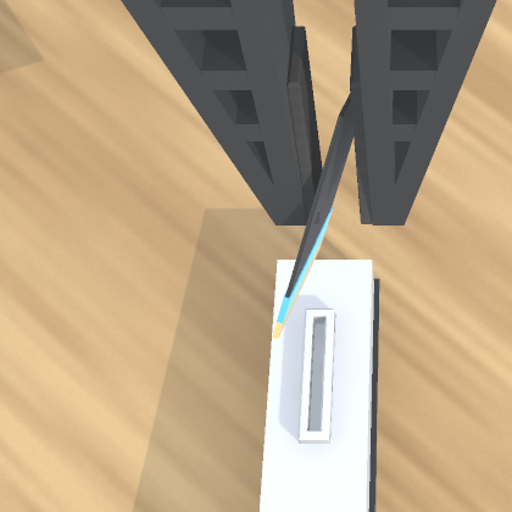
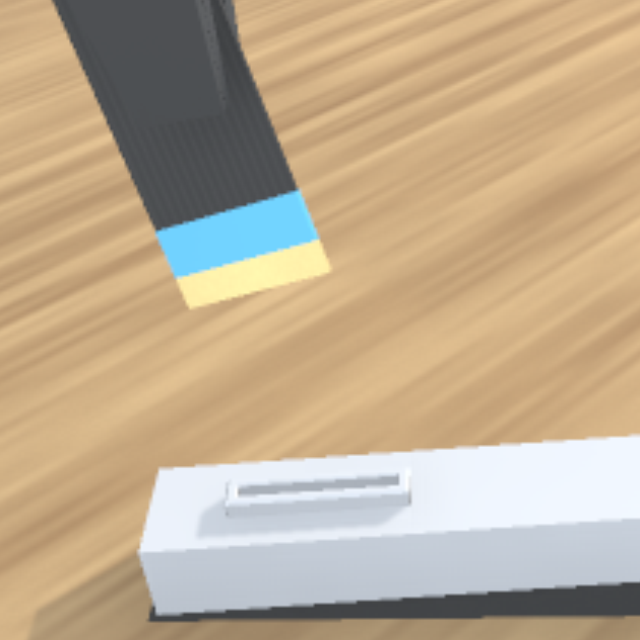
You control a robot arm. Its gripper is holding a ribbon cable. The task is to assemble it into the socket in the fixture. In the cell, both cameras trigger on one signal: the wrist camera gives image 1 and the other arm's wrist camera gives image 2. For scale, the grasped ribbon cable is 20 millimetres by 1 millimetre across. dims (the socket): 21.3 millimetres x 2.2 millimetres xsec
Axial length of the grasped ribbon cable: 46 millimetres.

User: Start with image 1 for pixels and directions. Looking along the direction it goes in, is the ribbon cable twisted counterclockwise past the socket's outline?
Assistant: No.
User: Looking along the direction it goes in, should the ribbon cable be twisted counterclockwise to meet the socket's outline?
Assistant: Yes.
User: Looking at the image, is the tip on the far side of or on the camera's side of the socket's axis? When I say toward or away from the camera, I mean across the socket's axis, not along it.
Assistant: far side
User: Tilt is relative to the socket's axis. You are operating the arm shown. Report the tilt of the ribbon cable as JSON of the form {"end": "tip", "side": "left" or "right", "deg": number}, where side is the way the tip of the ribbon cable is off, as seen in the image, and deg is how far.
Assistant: {"end": "tip", "side": "left", "deg": 19}
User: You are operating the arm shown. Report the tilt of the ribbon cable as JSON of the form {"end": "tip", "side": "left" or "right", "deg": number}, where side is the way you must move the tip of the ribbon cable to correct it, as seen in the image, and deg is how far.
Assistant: {"end": "tip", "side": "right", "deg": 19}
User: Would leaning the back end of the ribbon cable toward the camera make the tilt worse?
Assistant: No
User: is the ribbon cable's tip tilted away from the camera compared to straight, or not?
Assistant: no
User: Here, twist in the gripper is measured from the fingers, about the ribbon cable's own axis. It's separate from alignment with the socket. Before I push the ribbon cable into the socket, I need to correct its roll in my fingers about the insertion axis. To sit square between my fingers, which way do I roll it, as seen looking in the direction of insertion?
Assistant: Counterclockwise
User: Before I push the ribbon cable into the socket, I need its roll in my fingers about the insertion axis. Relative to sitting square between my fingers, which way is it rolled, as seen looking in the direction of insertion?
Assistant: Clockwise
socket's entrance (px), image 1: [316, 371]
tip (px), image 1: [297, 290]
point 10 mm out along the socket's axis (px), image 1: [311, 351]
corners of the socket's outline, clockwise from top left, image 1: [313, 315], [325, 315], [319, 430], [307, 430]
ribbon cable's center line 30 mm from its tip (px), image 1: [337, 156]
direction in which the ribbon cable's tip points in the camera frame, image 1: [-0.26, 0.69, 0.68]
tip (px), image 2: [259, 289]
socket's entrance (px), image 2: [317, 484]
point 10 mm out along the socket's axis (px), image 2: [305, 423]
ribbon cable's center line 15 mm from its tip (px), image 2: [208, 170]
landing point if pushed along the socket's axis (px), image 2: [298, 488]
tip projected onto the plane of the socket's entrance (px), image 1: [313, 358]
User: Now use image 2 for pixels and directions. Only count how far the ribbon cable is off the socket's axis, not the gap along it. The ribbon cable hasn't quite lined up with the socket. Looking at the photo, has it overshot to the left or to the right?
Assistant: It has overshot to the left.
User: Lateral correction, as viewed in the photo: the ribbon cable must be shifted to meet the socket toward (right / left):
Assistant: Right
